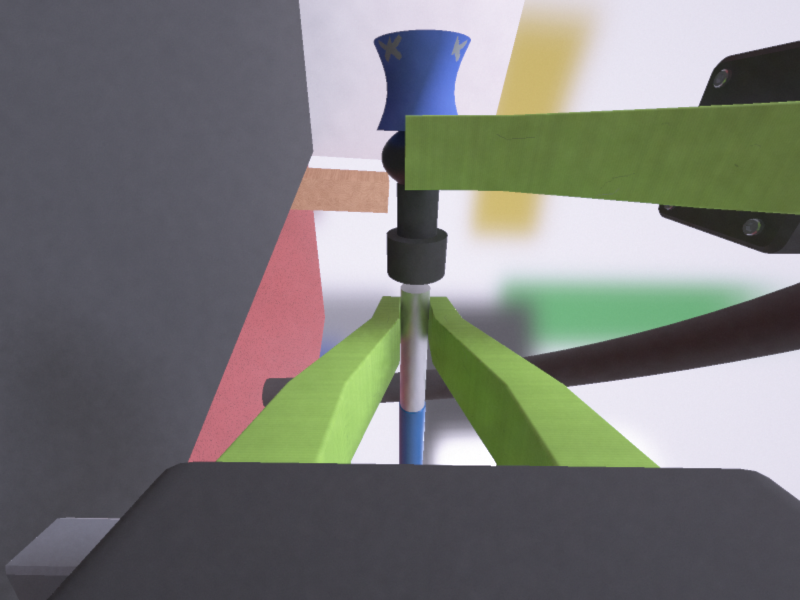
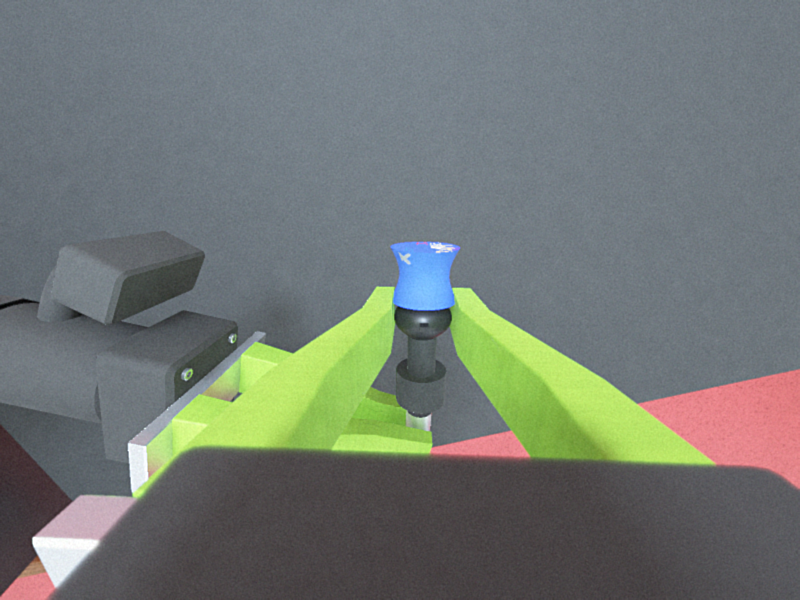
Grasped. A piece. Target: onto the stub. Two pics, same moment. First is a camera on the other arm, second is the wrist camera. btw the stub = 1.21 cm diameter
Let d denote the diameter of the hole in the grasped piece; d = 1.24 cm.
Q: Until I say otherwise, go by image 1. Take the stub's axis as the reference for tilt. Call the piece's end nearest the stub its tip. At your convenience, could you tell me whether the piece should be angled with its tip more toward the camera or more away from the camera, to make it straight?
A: Toward
